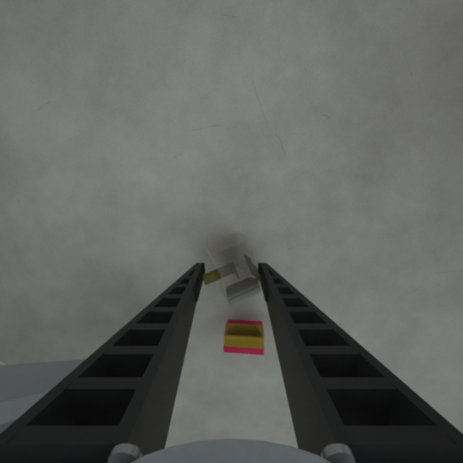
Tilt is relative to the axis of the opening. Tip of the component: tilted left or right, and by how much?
Right by 17°
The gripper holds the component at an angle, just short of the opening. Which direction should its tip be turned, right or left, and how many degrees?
Left, 17 degrees
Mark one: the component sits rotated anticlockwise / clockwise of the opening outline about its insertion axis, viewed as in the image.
anticlockwise
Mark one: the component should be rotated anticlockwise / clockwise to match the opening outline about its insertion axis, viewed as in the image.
clockwise
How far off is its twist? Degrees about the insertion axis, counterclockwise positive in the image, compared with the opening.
+23
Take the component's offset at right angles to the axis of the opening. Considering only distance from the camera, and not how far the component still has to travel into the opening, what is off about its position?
It is too far from the camera
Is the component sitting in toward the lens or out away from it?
out
